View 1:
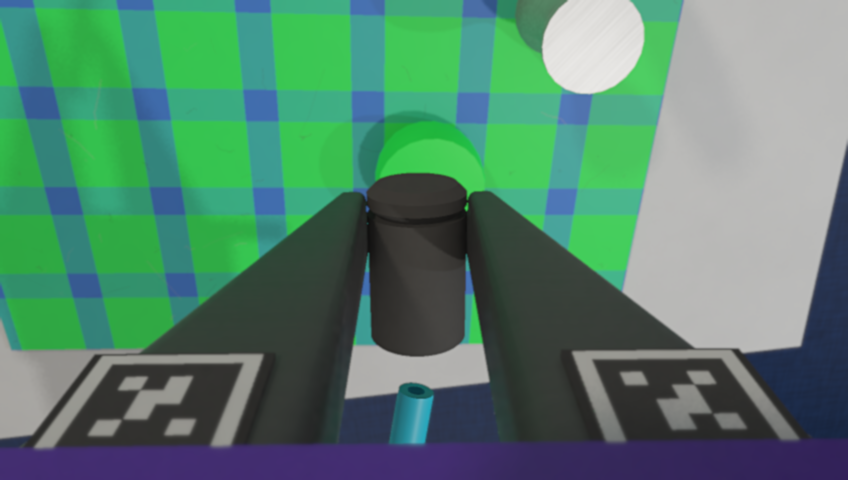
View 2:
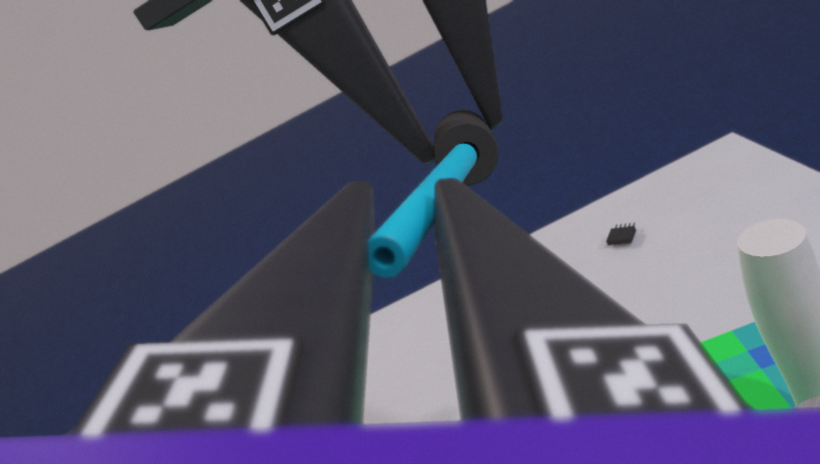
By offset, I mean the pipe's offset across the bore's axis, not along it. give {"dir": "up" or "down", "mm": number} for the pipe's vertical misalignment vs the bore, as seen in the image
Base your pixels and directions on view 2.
{"dir": "up", "mm": 1.4}

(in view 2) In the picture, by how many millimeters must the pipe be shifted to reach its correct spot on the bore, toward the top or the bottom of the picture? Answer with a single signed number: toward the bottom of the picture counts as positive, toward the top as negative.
+1.4 mm

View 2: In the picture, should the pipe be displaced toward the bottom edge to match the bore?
Yes

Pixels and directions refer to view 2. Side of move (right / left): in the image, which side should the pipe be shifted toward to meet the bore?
Right

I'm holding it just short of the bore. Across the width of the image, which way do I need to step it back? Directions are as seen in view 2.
To the right.

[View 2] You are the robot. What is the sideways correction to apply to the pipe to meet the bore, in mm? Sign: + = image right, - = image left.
+1.3 mm

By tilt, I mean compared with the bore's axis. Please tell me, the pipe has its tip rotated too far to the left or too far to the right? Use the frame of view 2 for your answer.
Too far to the right.

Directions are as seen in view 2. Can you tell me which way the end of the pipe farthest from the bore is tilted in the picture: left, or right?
Left

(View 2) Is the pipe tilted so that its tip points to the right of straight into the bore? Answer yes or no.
yes
